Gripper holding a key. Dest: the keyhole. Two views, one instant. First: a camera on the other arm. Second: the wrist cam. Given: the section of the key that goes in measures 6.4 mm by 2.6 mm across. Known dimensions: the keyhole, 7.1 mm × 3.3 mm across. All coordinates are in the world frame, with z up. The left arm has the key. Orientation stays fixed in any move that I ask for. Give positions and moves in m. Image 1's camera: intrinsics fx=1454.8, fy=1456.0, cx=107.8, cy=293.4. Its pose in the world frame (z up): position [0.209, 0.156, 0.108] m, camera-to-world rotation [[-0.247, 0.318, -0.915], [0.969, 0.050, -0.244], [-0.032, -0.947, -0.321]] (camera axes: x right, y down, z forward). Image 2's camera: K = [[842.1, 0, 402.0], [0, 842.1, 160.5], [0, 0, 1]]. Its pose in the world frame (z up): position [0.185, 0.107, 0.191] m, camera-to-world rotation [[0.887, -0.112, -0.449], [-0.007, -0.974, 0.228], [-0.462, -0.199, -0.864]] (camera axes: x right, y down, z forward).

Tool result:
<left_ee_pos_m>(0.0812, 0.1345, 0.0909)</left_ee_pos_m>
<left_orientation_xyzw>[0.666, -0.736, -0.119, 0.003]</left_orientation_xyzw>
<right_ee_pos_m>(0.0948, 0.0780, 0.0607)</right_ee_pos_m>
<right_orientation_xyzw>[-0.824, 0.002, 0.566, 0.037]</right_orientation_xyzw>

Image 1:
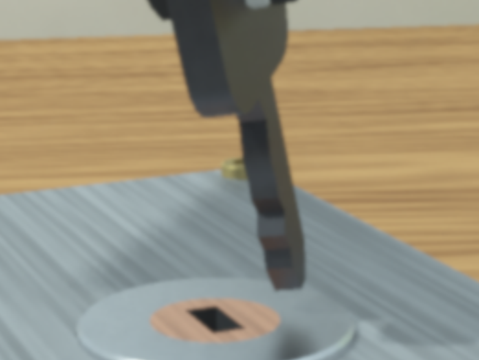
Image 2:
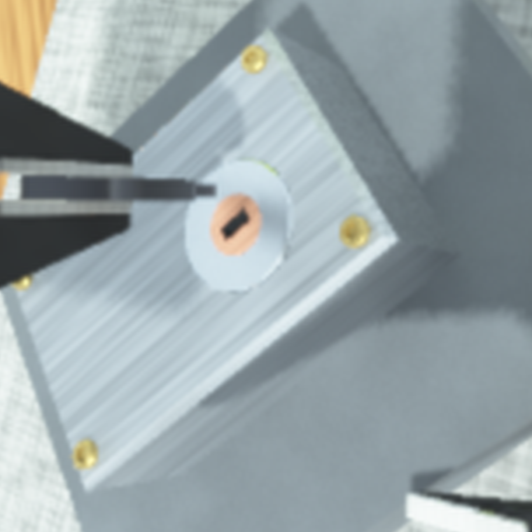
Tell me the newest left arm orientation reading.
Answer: [0.666, -0.736, -0.119, 0.003]
